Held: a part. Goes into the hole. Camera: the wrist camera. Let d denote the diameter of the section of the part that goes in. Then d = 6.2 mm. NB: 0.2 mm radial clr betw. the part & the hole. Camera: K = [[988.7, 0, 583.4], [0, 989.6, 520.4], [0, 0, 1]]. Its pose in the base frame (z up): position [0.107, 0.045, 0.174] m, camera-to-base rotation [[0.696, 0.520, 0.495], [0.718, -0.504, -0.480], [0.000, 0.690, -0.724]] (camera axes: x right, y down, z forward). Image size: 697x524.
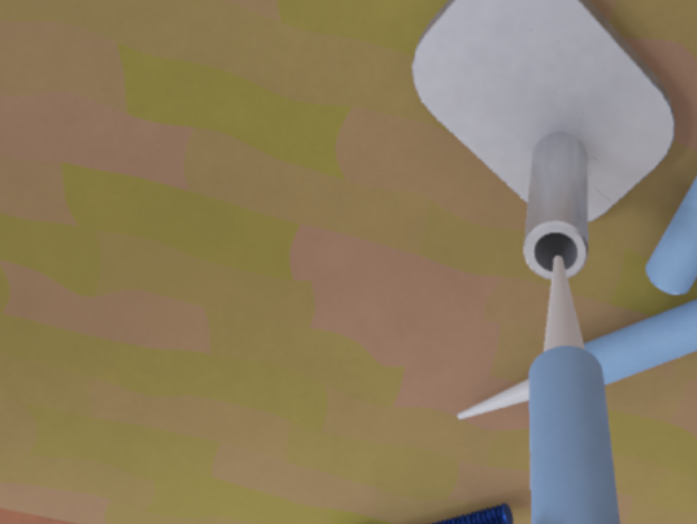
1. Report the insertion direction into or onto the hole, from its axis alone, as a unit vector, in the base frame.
[0.00, 0.00, -1.00]
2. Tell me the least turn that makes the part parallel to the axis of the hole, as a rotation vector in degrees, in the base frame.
[2, -2, 0]
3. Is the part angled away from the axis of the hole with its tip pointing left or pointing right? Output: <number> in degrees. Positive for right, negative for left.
-3
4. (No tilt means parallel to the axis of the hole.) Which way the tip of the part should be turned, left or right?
It should be turned to the right.
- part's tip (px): (558, 259)
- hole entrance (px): (555, 252)
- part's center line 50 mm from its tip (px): (573, 485)
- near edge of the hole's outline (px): (556, 232)
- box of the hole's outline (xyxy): [534, 232, 577, 272]
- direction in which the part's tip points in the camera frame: [-0.05, -0.69, 0.72]
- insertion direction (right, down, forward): [0.00, -0.69, 0.72]
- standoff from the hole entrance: 3 mm
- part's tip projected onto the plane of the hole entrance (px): (558, 249)
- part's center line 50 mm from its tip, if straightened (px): (549, 485)
